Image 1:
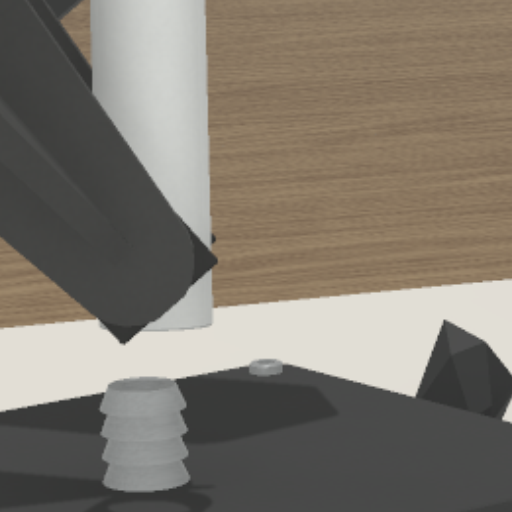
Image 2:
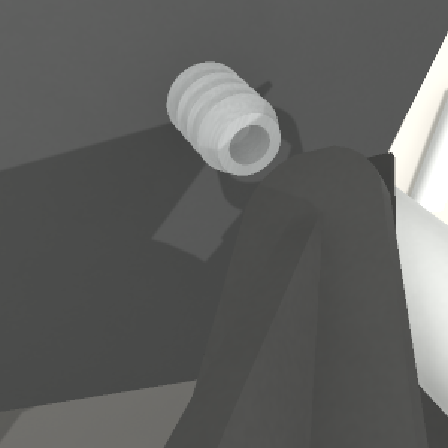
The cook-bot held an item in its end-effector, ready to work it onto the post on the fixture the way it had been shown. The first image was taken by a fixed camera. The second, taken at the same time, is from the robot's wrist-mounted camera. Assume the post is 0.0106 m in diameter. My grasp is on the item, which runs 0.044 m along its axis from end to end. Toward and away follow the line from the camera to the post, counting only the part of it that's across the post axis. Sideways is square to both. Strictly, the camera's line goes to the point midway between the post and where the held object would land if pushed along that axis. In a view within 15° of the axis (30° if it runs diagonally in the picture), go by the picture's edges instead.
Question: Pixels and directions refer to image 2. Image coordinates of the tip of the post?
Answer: (250, 145)
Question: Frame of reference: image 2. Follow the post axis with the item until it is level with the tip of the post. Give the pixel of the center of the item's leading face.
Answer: (292, 169)
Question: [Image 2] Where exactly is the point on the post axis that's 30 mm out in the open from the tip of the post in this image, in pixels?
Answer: (403, 302)
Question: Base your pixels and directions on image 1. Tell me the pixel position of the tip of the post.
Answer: (141, 384)
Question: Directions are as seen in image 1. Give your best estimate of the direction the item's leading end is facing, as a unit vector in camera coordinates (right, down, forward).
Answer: [0.03, 0.99, 0.12]
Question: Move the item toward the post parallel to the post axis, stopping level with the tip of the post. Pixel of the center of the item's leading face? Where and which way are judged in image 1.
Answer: (159, 397)
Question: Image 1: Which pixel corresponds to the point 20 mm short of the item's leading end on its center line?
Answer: (151, 157)
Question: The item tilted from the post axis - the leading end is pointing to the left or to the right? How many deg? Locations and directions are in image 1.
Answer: 1 deg left
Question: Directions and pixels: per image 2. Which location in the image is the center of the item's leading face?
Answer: (328, 204)
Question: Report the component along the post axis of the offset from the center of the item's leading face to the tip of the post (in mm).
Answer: 8.6
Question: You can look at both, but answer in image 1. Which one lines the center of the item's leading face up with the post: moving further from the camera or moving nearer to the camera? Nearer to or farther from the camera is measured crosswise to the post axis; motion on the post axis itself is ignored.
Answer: further
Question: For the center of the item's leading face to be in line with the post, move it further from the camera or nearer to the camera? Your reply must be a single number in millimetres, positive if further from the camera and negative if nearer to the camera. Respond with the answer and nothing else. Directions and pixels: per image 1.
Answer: 7.5
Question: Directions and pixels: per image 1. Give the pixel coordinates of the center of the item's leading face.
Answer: (156, 326)
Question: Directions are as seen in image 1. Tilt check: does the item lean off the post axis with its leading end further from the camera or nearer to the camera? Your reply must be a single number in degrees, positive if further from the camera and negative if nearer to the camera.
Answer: -6
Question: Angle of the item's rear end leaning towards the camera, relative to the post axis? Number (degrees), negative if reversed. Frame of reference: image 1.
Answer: -6
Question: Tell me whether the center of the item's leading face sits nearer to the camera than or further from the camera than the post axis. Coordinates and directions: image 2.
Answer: further
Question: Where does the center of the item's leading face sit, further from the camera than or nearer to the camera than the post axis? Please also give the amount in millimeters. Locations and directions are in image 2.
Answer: 7.6 mm further
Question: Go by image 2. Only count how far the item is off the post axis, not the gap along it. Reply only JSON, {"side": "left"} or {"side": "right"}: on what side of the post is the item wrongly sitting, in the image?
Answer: {"side": "right"}
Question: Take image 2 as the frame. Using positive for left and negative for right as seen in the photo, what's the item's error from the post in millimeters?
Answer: -1.7 mm
